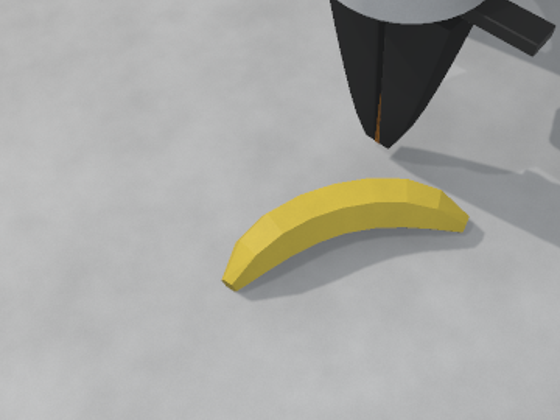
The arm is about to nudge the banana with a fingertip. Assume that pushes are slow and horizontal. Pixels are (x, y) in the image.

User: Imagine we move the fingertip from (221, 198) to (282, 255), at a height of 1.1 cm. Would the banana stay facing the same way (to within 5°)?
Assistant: No
